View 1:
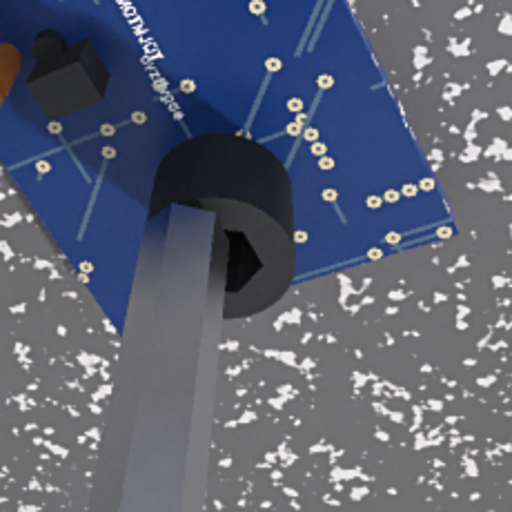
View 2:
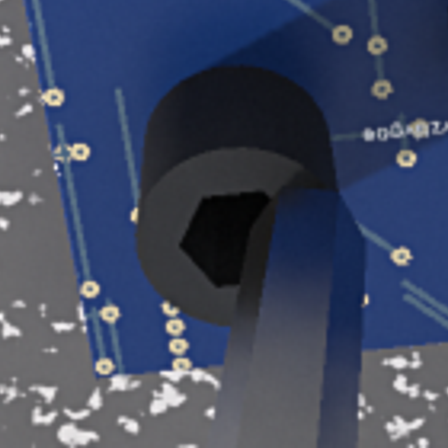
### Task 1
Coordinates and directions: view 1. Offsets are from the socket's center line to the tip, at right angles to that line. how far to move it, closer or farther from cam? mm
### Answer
farther, 4.4 mm

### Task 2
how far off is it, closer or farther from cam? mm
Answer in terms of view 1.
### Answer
closer, 4.4 mm

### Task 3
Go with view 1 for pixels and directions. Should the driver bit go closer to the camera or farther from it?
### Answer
Farther

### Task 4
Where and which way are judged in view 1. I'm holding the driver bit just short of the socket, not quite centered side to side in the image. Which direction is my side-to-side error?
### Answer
Leftward.

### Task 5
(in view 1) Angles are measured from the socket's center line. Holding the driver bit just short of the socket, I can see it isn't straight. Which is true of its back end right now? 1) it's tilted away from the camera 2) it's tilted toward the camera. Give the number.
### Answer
1

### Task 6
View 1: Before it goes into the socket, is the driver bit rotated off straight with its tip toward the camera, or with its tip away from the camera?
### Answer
It's rotated with its tip toward the camera.

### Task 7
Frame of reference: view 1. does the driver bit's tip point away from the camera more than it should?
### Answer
no

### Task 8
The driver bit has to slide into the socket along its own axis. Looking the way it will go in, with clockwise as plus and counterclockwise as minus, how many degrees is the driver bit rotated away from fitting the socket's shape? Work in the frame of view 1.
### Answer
+8.4°

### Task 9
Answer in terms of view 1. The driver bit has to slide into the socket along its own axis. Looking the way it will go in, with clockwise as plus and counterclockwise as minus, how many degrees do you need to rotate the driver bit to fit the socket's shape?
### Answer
-8.4°

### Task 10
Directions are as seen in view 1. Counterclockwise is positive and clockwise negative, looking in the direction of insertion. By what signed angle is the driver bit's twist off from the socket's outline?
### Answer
-8.4°

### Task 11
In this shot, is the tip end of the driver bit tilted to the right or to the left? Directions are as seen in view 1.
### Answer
It's tilted to the right.

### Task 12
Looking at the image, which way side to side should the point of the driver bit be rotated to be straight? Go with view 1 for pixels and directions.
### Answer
Left
